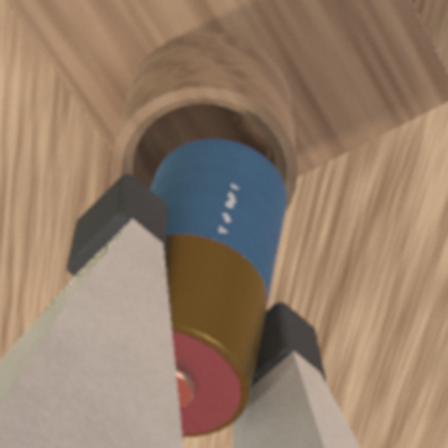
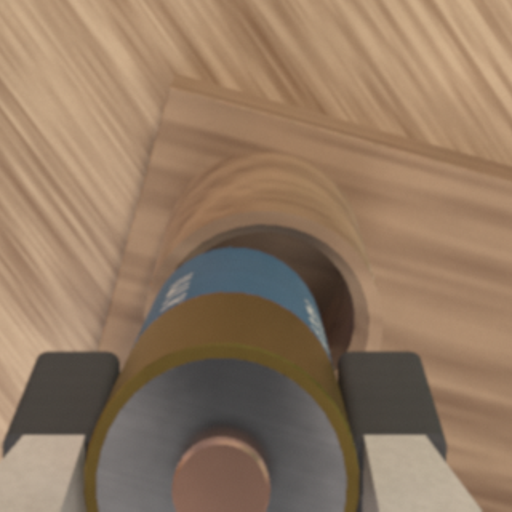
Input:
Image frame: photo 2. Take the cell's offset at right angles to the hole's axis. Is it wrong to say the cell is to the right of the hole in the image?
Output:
Yes
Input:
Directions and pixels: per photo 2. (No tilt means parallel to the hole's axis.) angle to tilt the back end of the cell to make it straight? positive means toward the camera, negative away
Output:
-12°
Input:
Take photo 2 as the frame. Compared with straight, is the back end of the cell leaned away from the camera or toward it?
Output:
Toward the camera
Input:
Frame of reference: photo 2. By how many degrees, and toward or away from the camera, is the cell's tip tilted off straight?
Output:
12 degrees, away from the camera.
